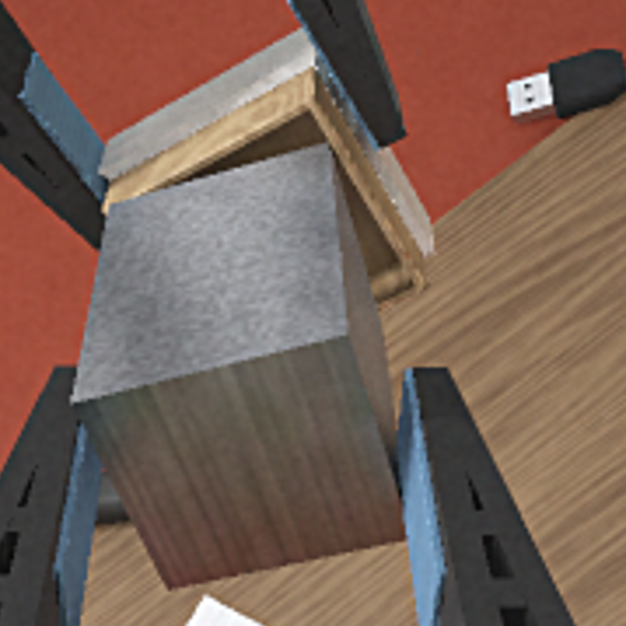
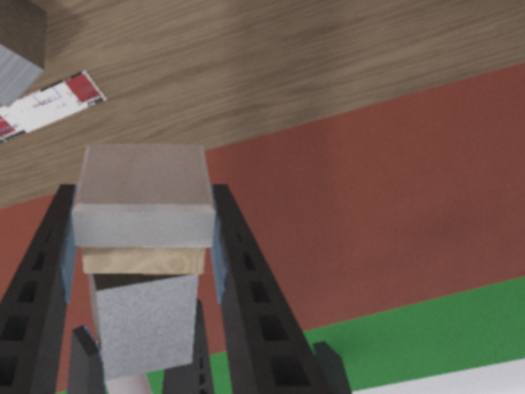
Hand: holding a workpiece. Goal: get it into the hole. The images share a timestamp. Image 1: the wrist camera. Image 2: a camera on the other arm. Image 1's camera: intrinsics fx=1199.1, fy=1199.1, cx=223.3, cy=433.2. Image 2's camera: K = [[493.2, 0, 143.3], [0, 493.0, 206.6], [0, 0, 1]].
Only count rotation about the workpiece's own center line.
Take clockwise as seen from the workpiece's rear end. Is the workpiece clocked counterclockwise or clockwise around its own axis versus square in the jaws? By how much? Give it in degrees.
counterclockwise, 17 degrees
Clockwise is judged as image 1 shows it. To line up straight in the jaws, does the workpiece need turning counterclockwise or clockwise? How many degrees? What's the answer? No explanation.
clockwise, 17 degrees
